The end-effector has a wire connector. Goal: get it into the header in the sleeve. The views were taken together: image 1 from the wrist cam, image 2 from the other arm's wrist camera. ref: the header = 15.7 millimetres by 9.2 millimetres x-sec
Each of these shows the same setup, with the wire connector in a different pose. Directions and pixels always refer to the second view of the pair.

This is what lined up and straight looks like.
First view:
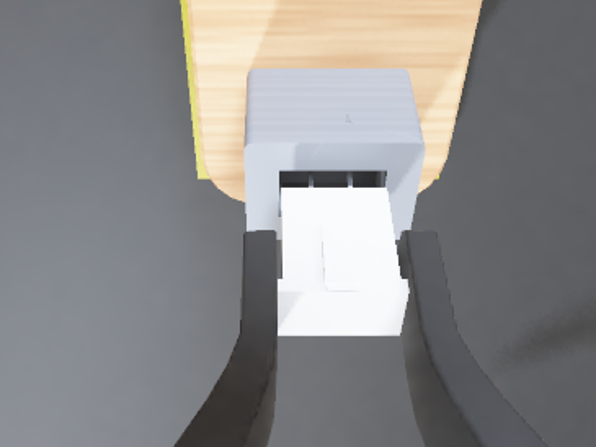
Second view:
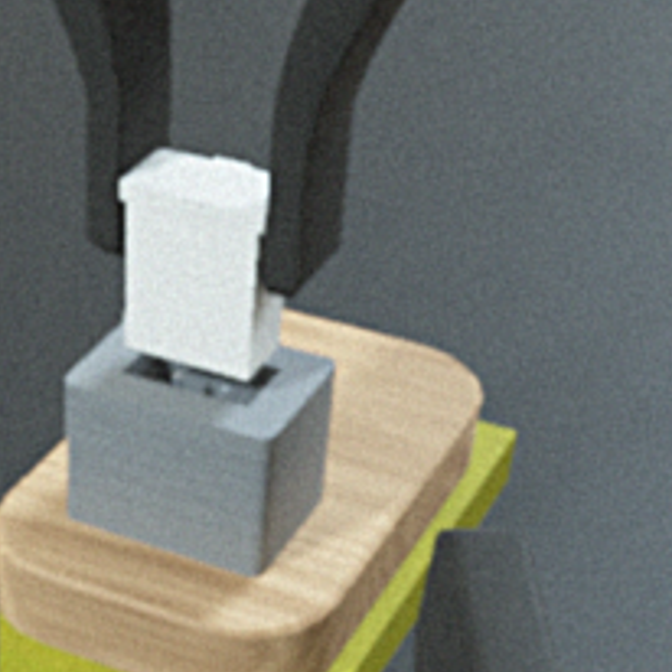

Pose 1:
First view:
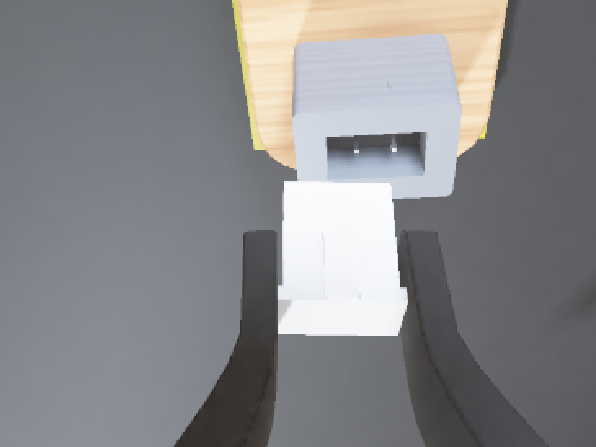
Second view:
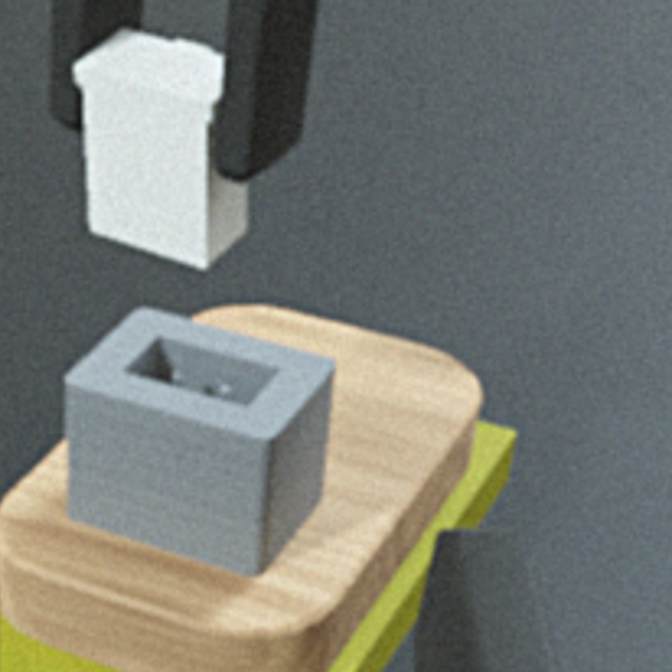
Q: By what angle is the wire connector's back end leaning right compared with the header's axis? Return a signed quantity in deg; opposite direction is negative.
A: -2.2

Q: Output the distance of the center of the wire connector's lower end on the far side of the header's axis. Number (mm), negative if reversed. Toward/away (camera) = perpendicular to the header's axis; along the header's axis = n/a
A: 6.6

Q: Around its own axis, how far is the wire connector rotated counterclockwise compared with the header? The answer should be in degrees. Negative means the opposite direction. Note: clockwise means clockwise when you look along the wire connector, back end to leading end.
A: -6.1

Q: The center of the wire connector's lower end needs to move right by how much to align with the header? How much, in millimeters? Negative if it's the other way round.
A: 4.3

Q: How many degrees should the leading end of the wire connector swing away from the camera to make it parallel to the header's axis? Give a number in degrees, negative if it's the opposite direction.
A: -5.5
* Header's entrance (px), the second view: [201, 370]

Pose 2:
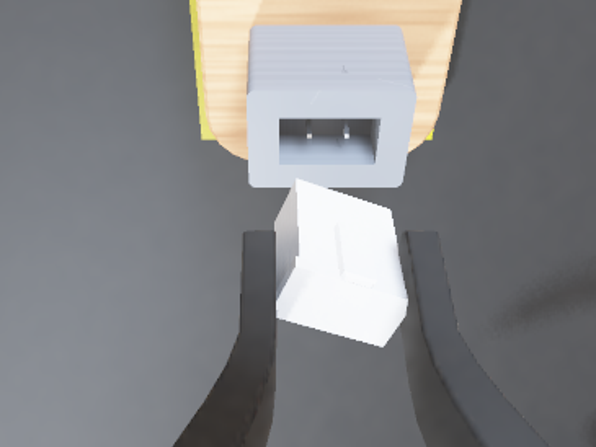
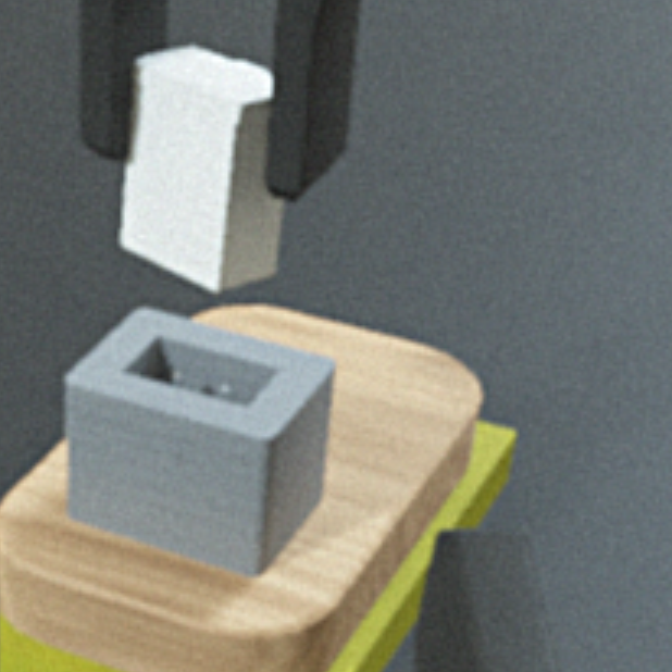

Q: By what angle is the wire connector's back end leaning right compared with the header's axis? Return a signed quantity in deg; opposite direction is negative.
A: 3.0

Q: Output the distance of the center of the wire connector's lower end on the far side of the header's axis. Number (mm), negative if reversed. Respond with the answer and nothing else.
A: -1.8

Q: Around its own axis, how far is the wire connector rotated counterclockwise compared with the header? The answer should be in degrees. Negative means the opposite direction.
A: -21.4

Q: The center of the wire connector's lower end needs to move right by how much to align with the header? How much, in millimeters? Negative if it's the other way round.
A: 1.0

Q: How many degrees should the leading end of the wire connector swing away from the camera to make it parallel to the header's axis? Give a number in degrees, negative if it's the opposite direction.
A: 6.0
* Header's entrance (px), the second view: [201, 370]
